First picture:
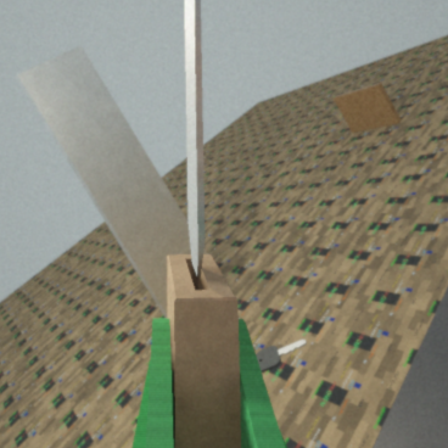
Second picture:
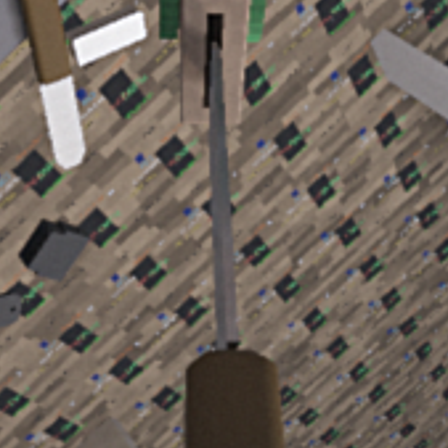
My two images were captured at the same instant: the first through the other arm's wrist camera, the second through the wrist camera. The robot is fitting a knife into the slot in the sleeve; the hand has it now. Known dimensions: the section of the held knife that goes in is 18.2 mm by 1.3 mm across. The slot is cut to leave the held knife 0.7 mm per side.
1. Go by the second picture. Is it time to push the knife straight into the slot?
Yes. It's lined up and straight, so guide it straight in.
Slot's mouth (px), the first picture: (196, 272)
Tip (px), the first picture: (196, 269)
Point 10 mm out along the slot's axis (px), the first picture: (195, 221)
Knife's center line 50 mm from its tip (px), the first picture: (192, 26)
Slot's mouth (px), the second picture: (213, 63)
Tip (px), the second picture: (213, 65)
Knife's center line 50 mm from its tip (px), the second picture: (224, 310)
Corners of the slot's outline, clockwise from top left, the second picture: (206, 13), (224, 13), (218, 108), (202, 108)
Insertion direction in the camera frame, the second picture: [0.01, -0.77, 0.64]
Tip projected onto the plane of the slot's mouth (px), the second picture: (213, 63)
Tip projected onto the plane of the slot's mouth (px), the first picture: (196, 272)
